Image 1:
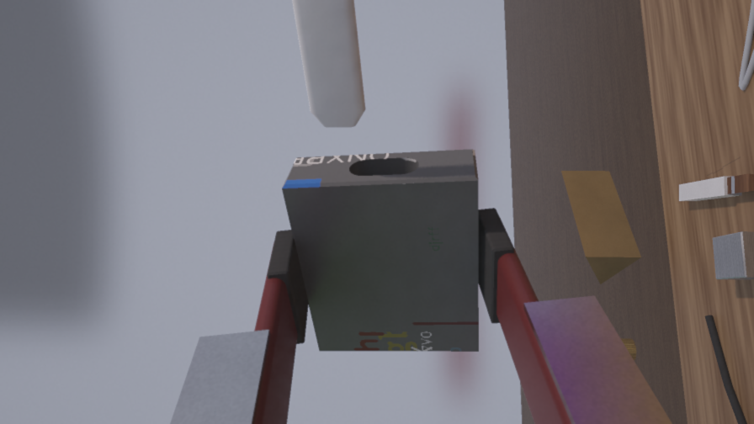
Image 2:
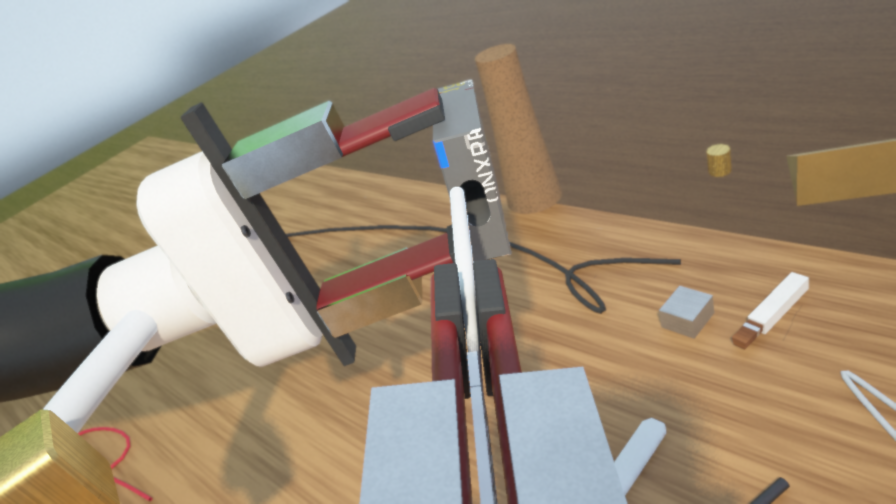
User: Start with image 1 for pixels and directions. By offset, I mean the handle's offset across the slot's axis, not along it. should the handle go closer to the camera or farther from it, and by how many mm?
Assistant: farther from the camera, 2.4 mm
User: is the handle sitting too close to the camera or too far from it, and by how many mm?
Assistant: too close to the camera, 2.4 mm
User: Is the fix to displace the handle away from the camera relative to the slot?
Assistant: Yes
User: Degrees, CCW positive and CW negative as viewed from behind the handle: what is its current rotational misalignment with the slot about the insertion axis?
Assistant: -6°
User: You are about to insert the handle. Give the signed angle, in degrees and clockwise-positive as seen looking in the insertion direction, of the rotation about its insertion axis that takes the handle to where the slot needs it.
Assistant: -6°
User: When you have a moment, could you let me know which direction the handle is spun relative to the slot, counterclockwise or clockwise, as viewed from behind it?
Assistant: Clockwise
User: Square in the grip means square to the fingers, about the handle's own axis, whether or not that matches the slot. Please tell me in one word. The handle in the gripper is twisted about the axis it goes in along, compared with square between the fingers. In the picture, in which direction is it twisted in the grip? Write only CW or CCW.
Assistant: CCW
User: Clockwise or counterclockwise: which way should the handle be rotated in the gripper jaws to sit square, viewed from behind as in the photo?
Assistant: Clockwise
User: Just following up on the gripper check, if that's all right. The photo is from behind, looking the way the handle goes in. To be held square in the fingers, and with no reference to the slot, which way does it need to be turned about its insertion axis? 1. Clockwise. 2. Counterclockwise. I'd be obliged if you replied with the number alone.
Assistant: 1
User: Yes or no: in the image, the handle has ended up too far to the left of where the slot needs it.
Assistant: Yes
